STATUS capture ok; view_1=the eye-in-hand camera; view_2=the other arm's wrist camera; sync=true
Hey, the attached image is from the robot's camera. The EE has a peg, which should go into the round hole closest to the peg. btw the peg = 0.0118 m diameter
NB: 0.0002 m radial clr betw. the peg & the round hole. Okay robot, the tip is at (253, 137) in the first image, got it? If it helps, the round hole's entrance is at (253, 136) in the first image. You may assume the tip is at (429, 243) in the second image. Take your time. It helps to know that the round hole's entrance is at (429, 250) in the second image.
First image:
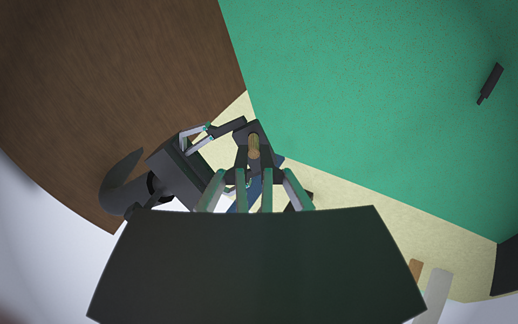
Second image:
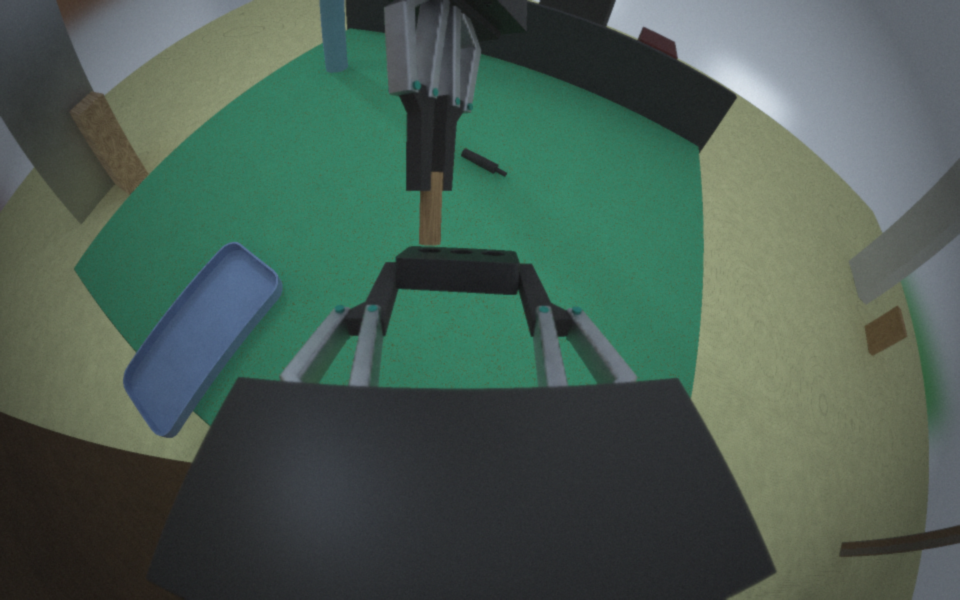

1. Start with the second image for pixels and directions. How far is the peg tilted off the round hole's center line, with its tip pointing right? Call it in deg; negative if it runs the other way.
0
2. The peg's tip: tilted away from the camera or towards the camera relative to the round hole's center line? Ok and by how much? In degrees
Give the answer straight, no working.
0 degrees
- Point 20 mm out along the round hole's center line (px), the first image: (253, 144)
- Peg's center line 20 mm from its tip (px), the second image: (430, 207)
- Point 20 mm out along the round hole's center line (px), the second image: (430, 213)
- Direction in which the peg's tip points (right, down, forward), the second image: [-0.05, 0.95, 0.31]
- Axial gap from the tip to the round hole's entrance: 3.6 mm
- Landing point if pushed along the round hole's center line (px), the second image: (429, 250)
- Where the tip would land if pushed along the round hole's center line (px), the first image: (253, 136)
